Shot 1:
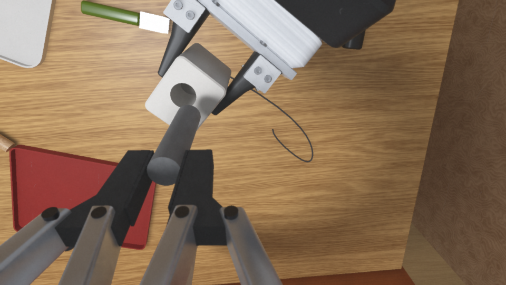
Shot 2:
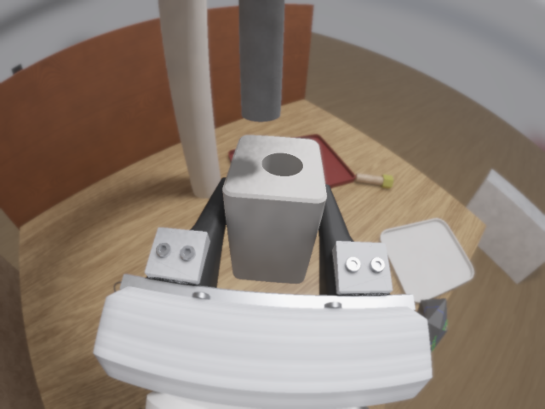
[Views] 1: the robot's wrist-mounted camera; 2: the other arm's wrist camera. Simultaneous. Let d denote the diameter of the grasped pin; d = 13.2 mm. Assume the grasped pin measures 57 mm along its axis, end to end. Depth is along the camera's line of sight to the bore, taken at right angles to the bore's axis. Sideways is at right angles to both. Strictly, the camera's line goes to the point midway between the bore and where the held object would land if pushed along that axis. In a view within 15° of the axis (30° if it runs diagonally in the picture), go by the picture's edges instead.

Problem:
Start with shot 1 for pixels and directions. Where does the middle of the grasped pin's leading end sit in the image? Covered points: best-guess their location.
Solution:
(188, 116)
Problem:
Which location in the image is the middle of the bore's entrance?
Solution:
(183, 95)
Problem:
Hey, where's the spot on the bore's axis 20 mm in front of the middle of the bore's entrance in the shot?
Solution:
(175, 106)
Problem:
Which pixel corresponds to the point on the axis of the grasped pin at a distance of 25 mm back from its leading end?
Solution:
(180, 135)
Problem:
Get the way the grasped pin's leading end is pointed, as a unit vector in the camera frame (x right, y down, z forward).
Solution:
[-0.03, -0.46, 0.89]
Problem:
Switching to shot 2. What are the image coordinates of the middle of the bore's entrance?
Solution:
(282, 163)
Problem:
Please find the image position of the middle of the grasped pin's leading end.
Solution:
(261, 114)
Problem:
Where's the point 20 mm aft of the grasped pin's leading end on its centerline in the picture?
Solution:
(261, 56)
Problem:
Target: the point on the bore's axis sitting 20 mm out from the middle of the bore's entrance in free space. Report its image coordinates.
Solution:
(286, 115)
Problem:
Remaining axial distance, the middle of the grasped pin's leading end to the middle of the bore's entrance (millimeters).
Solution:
20.0 mm
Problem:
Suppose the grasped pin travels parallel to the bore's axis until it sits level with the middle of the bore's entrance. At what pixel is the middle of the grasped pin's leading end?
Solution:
(259, 162)
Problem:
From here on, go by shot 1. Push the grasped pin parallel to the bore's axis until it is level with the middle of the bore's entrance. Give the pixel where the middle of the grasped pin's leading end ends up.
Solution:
(195, 104)
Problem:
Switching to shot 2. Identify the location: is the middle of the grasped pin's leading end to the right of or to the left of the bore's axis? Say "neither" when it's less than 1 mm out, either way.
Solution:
Left
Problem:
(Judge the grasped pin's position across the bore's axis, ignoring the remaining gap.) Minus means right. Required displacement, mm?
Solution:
-8.6 mm
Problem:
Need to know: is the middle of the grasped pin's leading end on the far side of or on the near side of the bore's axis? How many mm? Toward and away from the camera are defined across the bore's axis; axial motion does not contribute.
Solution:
Far side, 0.1 mm
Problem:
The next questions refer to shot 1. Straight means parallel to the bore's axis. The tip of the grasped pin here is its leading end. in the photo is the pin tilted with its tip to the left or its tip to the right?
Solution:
left
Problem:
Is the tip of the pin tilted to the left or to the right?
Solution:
The tip is tilted to the left.
